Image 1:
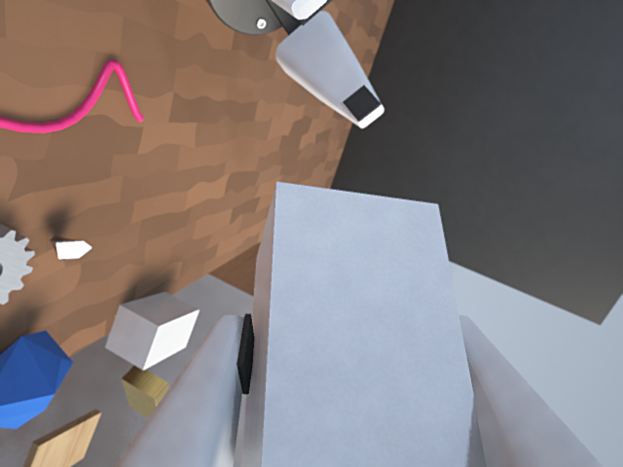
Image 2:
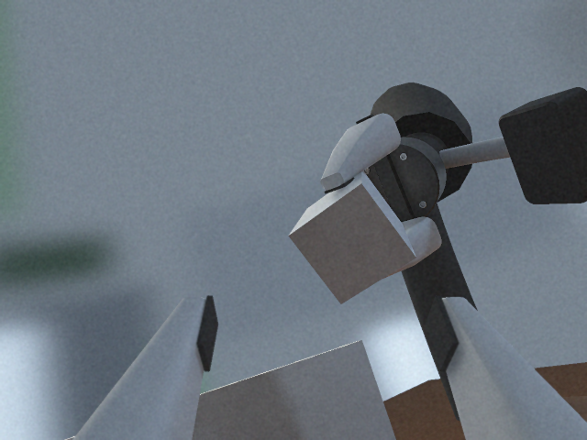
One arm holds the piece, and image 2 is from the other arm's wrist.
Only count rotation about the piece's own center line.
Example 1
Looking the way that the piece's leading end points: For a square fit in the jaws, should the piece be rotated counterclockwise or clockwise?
counterclockwise
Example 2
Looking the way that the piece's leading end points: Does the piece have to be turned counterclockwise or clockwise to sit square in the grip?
counterclockwise
